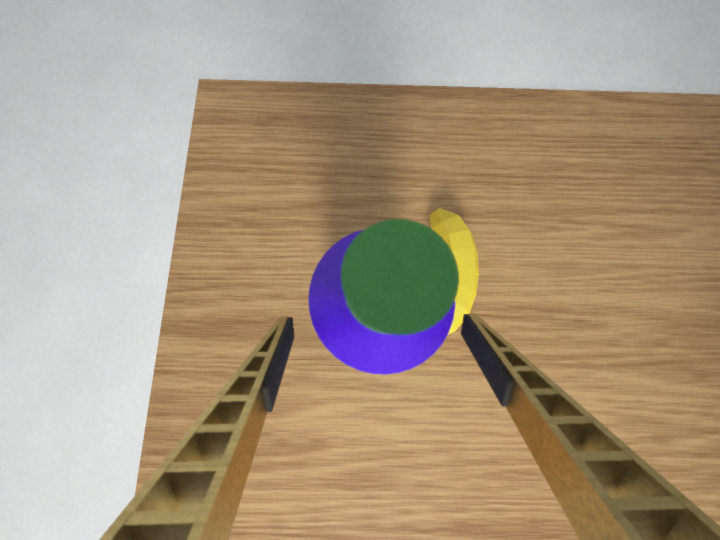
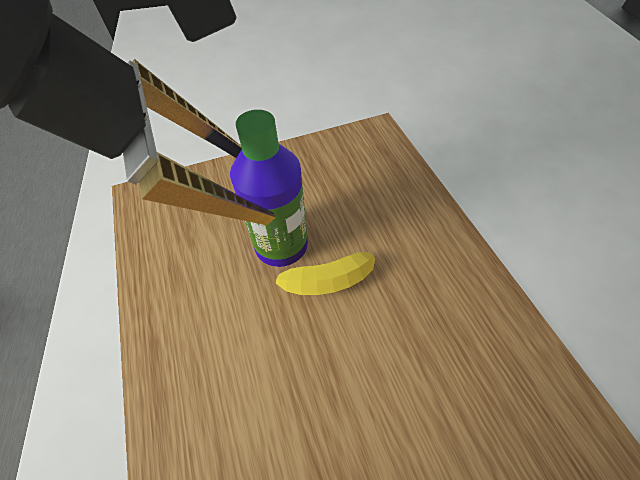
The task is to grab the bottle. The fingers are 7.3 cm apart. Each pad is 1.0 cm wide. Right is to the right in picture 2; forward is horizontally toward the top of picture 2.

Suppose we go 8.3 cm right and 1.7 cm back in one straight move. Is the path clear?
No.
